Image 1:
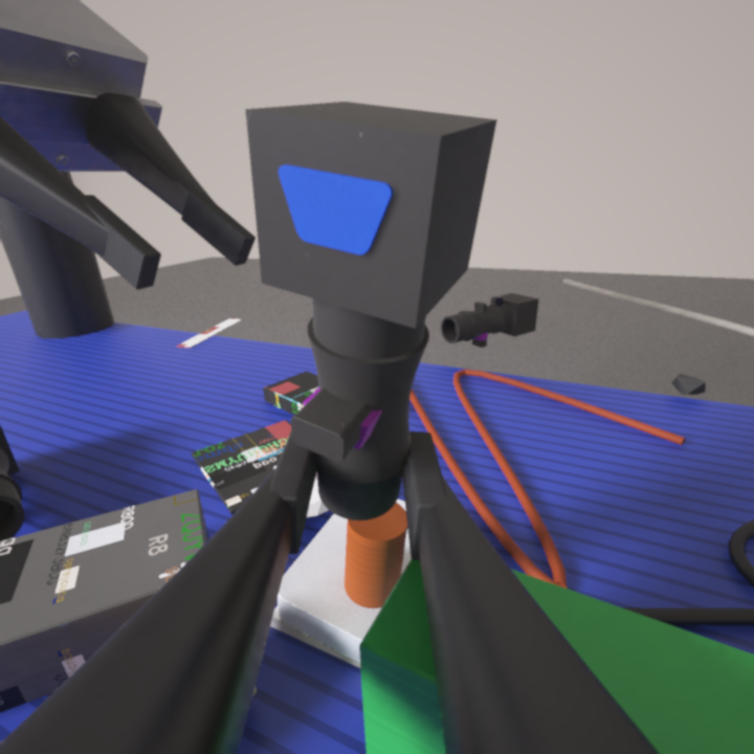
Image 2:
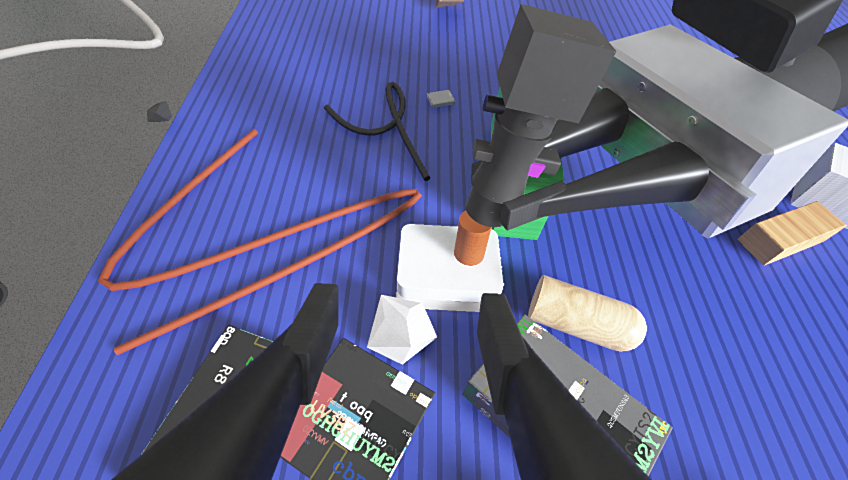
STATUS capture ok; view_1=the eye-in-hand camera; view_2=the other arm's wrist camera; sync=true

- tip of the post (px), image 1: (377, 517)
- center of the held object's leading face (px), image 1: (358, 486)
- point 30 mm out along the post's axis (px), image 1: (385, 432)
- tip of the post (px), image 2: (476, 220)
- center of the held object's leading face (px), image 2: (487, 211)
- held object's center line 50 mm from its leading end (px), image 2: (523, 126)
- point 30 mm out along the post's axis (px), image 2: (484, 178)
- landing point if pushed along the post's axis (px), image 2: (483, 227)
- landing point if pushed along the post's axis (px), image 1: (357, 518)
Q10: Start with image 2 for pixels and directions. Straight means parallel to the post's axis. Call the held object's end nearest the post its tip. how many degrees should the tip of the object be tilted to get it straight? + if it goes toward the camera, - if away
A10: -6°
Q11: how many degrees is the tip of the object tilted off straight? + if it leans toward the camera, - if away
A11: +6°
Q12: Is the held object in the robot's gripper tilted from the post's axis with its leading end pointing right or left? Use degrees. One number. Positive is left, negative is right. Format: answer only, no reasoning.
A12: 8
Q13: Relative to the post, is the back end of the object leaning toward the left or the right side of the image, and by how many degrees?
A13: Toward the right side, 8 degrees
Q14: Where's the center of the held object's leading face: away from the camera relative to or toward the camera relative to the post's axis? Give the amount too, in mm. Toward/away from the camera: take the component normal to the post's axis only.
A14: toward, 4.2 mm
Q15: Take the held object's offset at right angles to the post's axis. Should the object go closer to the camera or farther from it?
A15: Farther
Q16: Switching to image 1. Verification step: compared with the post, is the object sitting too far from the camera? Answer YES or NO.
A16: NO
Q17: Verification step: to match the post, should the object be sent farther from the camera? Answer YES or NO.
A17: YES
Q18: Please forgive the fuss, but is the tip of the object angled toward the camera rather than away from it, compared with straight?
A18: No
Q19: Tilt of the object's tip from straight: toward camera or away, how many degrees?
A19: Away, 10°
